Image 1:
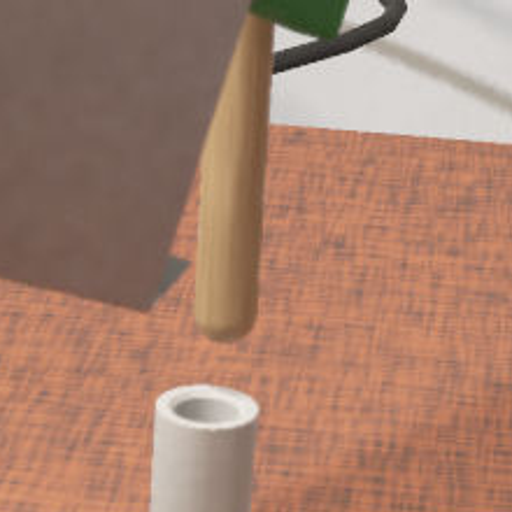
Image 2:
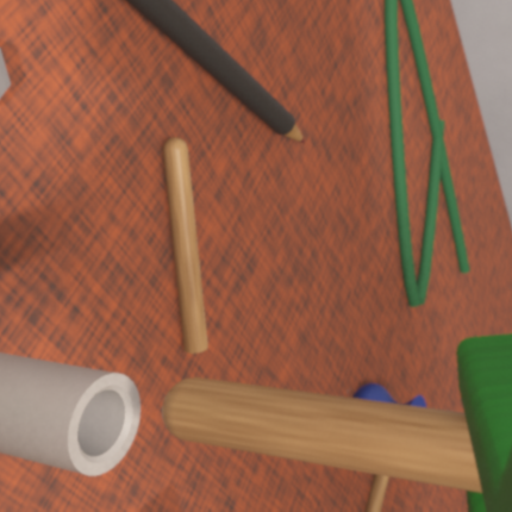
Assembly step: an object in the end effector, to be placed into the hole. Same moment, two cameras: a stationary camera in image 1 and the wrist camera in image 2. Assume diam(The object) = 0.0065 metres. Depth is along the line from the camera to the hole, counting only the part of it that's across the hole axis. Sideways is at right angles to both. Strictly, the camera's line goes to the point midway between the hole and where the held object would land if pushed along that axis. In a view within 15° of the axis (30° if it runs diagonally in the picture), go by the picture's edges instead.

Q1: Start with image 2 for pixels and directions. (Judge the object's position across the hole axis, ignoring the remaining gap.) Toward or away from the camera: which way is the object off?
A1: Away from the camera
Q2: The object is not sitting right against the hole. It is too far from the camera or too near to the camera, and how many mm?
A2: Too far from the camera, by 2.2 mm.
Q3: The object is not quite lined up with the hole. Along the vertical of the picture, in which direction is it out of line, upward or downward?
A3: Upward
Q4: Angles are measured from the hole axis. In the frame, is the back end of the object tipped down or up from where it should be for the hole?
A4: up
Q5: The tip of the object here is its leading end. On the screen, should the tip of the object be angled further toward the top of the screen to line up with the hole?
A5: Yes
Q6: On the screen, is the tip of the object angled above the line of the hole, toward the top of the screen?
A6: No
